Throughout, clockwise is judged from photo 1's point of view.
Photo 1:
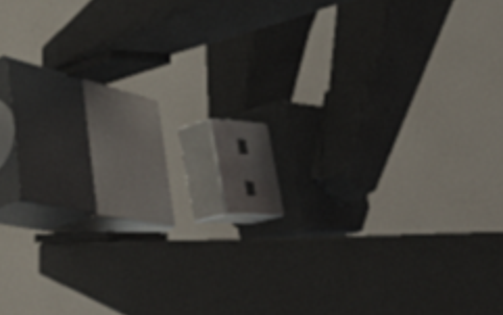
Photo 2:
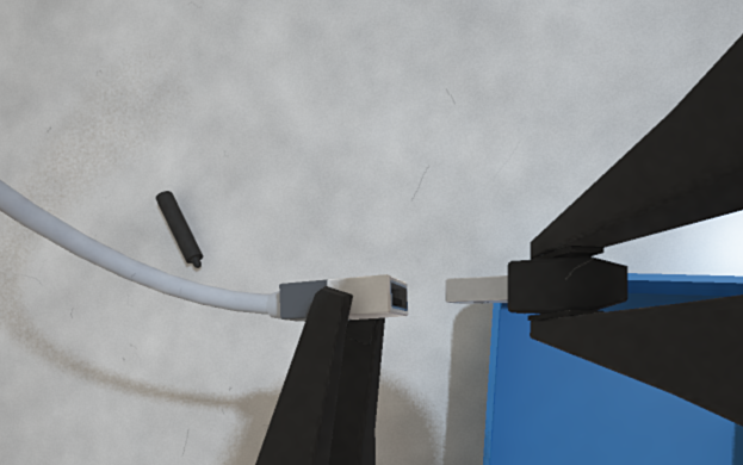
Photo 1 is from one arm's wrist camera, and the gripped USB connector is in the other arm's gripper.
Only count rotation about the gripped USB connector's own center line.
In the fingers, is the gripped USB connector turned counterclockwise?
No

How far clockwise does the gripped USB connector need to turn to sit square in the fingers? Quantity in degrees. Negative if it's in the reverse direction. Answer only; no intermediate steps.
-3
